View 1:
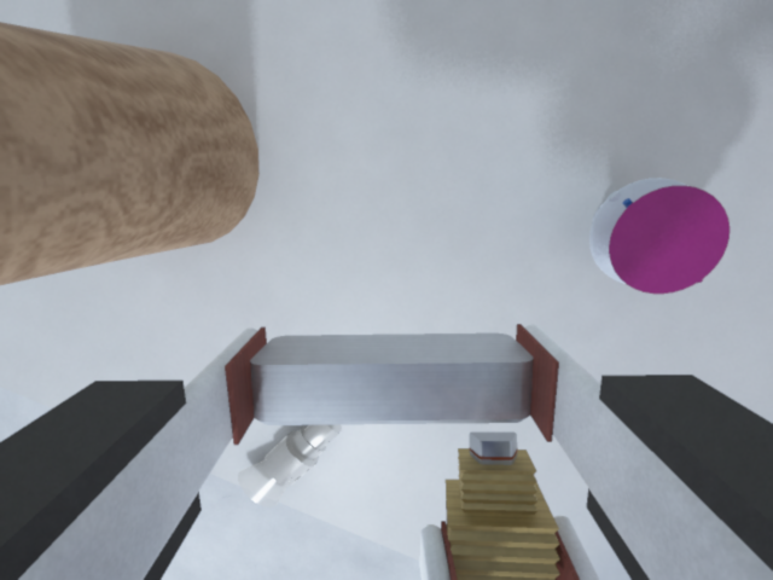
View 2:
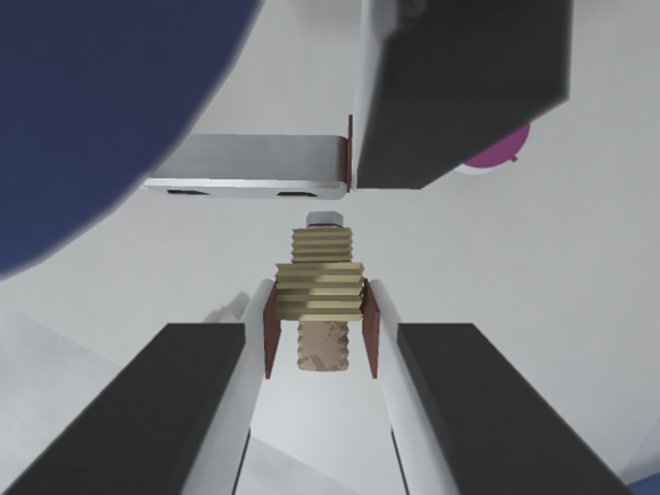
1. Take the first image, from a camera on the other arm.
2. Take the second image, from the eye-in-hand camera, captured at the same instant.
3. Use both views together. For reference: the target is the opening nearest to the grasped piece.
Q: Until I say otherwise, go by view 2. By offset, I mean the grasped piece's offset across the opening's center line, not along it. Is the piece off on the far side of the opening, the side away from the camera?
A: No
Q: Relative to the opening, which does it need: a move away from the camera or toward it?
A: away
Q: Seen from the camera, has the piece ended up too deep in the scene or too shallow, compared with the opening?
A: Too shallow
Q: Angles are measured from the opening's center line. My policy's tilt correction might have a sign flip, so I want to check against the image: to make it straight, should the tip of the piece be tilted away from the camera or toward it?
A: The tip should be tilted toward the camera.
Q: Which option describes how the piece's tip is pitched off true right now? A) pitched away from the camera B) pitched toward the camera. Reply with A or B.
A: A
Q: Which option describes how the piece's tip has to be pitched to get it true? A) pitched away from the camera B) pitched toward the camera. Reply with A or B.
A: B
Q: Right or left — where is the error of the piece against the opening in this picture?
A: Right
